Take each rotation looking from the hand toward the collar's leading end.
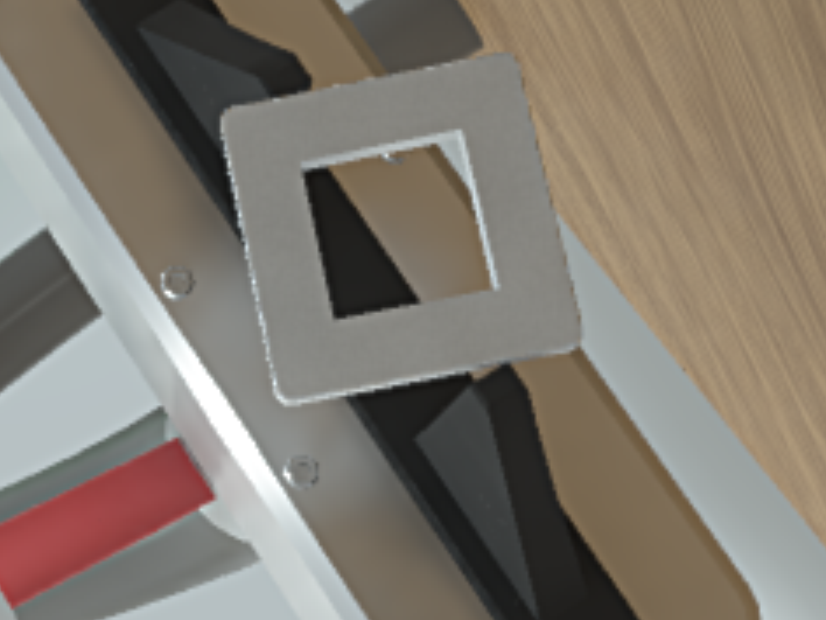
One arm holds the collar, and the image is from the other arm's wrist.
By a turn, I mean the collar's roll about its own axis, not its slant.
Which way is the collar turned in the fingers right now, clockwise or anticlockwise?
Anticlockwise
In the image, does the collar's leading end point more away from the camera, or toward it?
Toward
